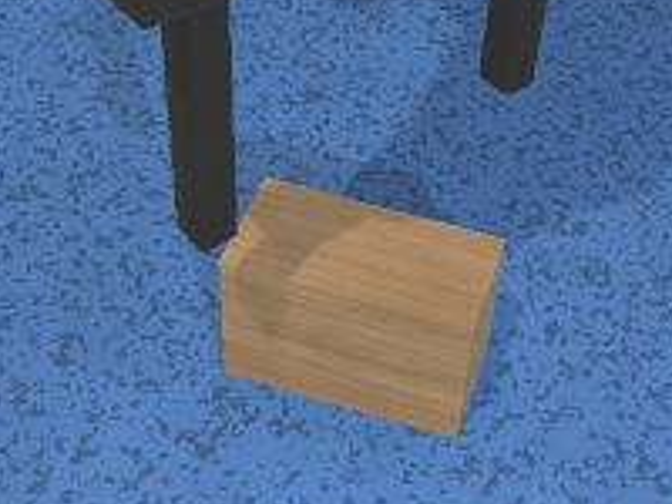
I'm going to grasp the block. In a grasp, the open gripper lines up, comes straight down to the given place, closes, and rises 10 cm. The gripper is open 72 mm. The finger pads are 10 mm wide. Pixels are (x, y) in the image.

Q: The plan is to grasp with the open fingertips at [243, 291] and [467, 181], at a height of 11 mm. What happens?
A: A finger hits the block on the way in.
